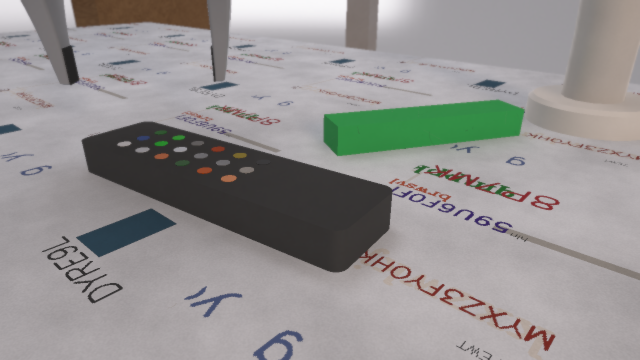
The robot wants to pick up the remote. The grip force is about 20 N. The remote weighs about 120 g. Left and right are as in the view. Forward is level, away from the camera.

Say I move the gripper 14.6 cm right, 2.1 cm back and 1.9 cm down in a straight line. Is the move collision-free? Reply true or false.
true
